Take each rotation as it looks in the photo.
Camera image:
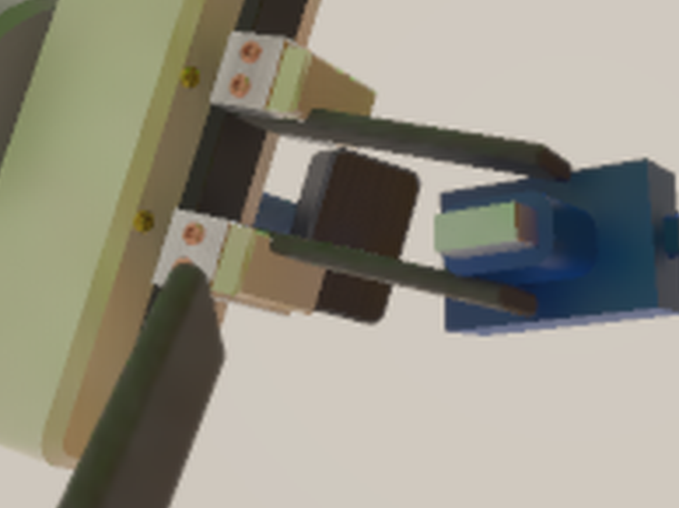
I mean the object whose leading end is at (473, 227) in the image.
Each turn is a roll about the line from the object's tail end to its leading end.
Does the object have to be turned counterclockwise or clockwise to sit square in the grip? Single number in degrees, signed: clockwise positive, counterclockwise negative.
18
